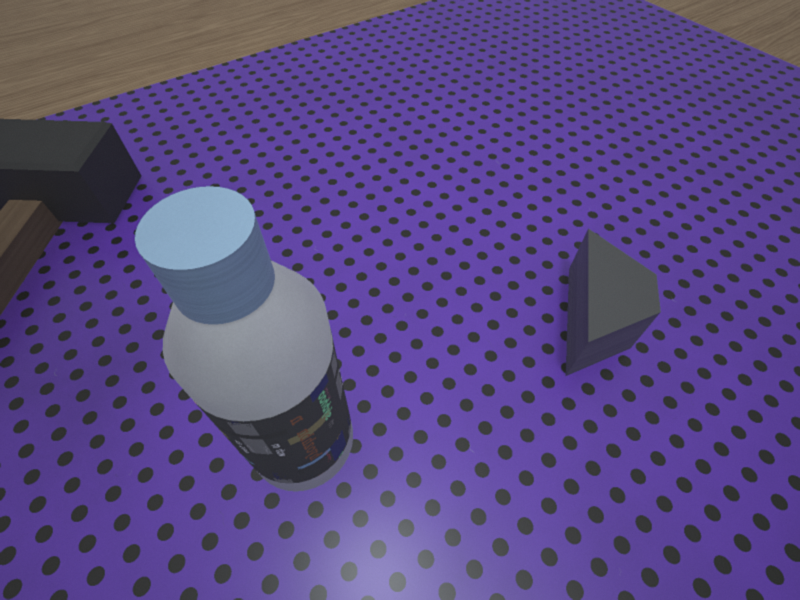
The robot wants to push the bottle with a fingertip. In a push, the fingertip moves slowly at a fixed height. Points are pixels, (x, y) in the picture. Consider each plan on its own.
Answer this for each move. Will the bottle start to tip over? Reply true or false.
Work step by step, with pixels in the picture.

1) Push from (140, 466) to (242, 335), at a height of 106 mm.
Center of mass: (275, 383)
The push is 106 mm up, and the edge of the base is 26 mm past the center of mass.
Tipping takes table friction over about 0.2, and most tables have more.
Answer: true

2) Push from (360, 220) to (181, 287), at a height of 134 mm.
Center of mass: (275, 383)
The push is 134 mm up, and the edge of the base is 26 mm past the center of mass.
Tipping takes table friction over about 0.2, and most tables have more.
Answer: true
